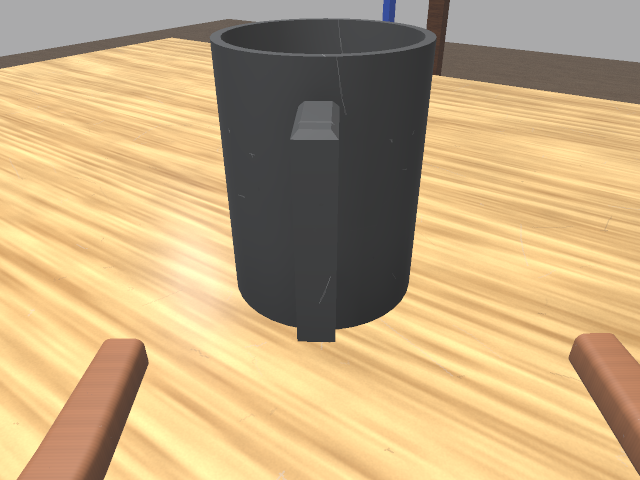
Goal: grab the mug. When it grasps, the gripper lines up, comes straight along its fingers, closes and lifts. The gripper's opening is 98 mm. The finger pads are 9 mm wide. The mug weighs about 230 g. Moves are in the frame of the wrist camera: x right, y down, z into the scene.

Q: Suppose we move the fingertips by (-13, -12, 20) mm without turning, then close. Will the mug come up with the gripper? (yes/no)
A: no

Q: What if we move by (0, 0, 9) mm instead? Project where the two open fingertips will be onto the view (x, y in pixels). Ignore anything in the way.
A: (158, 345) and (553, 340)
